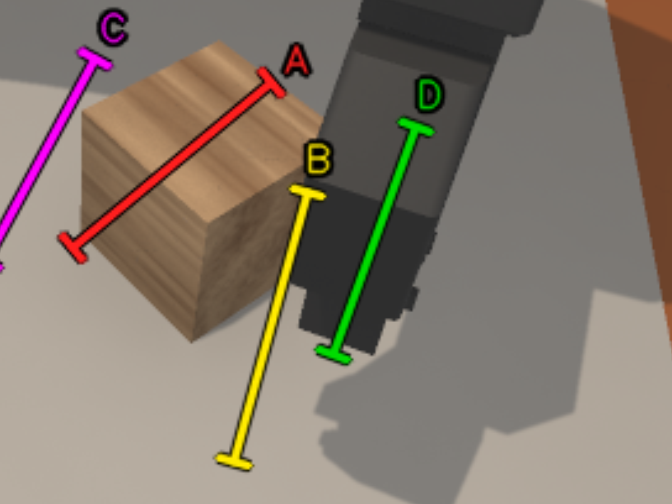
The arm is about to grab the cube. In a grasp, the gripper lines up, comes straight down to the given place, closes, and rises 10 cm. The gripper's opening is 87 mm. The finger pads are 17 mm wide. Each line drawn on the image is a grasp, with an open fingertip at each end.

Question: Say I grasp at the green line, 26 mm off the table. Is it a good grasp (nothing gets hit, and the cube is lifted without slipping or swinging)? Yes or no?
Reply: No
